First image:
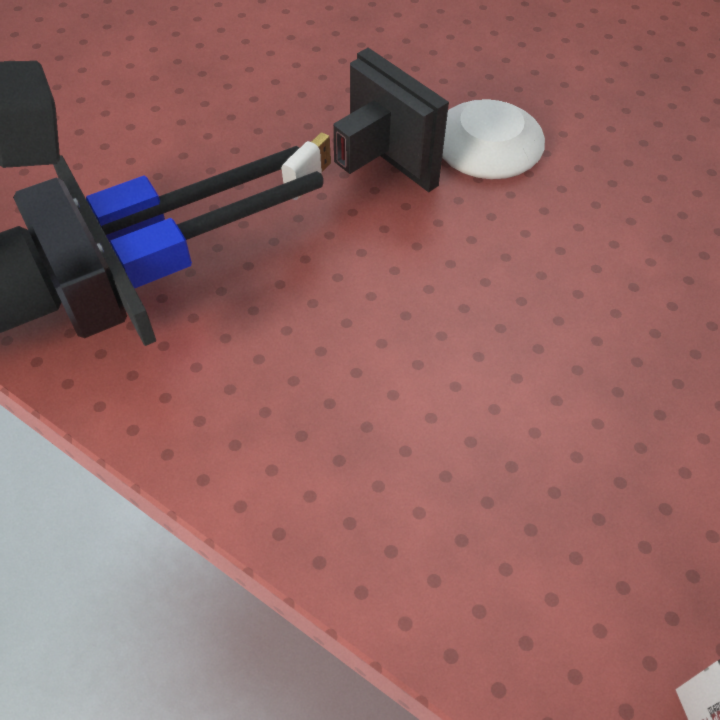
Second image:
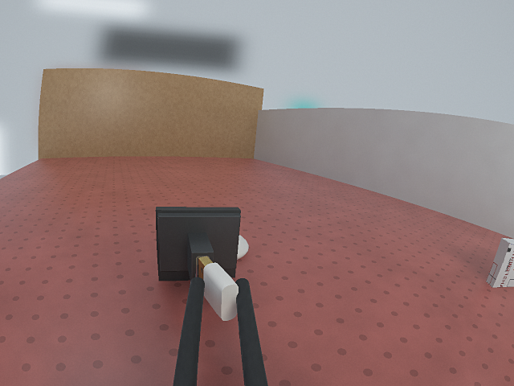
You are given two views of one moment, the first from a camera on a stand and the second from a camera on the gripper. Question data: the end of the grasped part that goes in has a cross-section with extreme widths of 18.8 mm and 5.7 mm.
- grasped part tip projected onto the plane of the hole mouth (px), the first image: [339, 139]
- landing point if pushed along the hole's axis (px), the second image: [200, 262]
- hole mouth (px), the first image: [341, 149]
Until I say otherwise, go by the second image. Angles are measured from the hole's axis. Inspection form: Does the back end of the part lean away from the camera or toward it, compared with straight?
The back end leans 3° away from the camera.
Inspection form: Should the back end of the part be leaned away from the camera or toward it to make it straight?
The back end should be leaned 3° toward the camera.
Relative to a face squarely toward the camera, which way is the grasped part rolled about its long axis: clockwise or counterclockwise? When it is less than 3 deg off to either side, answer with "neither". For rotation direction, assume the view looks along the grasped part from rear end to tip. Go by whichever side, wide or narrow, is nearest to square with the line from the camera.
clockwise
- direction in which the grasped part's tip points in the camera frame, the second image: [-0.53, -0.25, 0.81]
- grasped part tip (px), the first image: [326, 147]
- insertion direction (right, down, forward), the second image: [-0.31, -0.25, 0.92]
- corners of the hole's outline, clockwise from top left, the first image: [337, 132], [345, 138], [345, 166], [337, 160]
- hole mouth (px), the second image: [202, 271]
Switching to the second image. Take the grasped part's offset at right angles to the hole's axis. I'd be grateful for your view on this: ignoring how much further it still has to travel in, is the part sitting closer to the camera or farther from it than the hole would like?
closer
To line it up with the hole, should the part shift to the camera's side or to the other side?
the other side
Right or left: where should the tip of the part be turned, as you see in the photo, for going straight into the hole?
right
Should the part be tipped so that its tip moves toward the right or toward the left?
Its tip should move toward the right.
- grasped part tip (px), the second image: [203, 270]
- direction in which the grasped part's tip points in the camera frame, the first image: [0.56, -0.68, 0.48]
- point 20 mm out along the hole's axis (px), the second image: [207, 289]
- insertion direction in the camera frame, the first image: [0.74, -0.55, 0.39]
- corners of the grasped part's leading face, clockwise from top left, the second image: [198, 257], [207, 255], [207, 283], [199, 285]
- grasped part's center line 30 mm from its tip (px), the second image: [227, 300]
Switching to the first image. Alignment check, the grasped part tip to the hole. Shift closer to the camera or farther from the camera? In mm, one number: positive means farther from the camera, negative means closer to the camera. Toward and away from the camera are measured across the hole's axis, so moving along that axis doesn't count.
+3.8
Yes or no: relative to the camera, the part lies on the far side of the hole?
No
